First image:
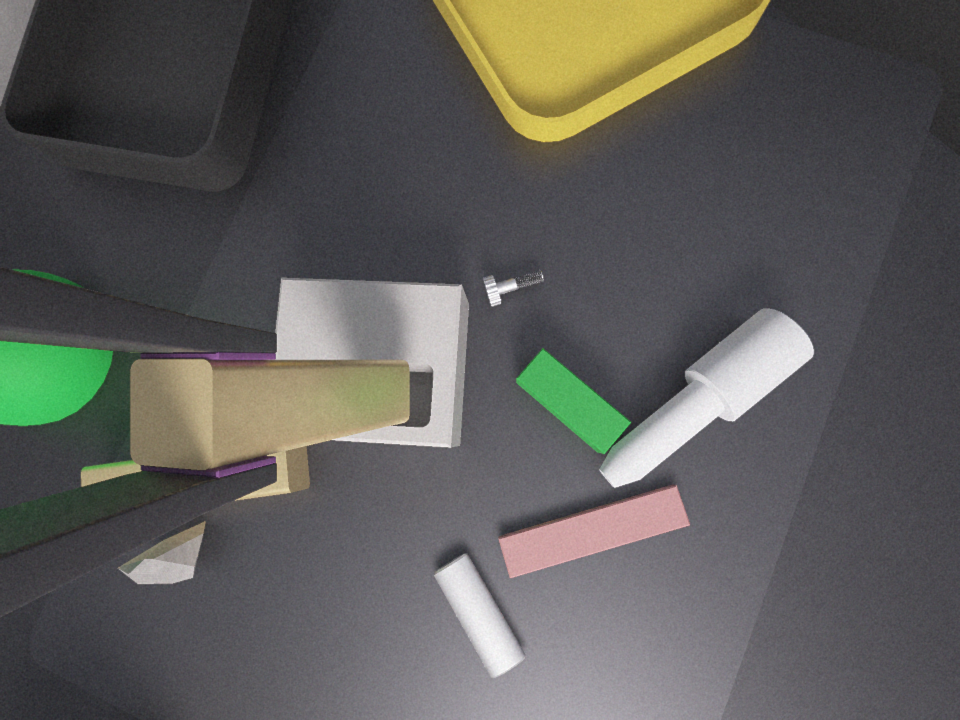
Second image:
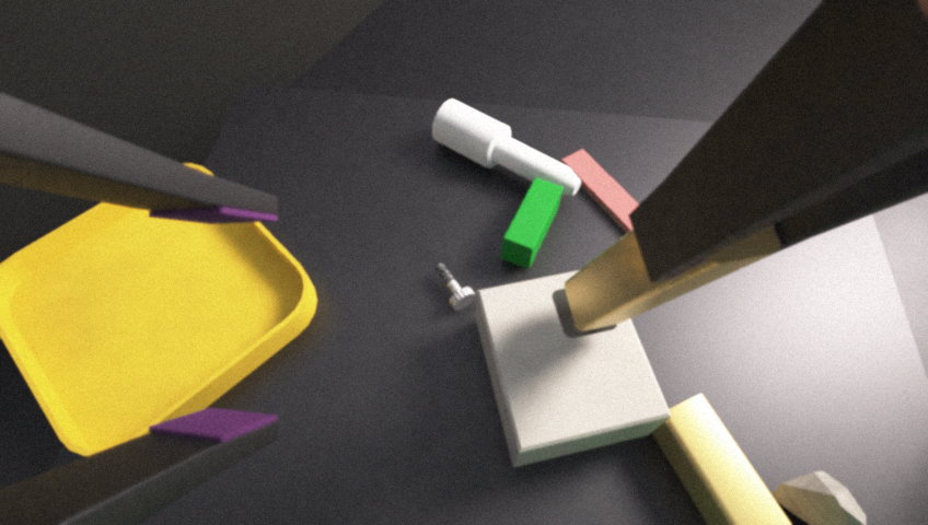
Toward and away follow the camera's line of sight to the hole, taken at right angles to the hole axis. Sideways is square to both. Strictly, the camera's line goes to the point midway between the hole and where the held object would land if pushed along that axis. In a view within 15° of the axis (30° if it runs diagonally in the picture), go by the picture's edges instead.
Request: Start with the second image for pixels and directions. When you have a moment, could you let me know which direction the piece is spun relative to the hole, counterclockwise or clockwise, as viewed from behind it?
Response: Counterclockwise
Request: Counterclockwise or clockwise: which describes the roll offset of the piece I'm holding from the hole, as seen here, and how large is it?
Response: Counterclockwise, 2°.
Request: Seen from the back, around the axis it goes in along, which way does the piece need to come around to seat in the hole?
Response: Clockwise
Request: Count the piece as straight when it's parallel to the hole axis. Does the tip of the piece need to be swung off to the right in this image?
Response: Yes.
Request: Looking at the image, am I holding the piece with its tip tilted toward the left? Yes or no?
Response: Yes
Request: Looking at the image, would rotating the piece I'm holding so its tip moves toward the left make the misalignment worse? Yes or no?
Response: Yes
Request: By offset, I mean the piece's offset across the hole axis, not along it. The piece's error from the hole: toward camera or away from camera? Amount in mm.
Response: Toward camera, 3.1 mm.
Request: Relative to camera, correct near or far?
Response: Far
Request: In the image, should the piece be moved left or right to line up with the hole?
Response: Left
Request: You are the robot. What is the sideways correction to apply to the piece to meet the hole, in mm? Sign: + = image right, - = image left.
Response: -2.7 mm
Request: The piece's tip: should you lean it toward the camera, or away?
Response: toward
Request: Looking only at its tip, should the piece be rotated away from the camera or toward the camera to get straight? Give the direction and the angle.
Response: Toward the camera, 6°
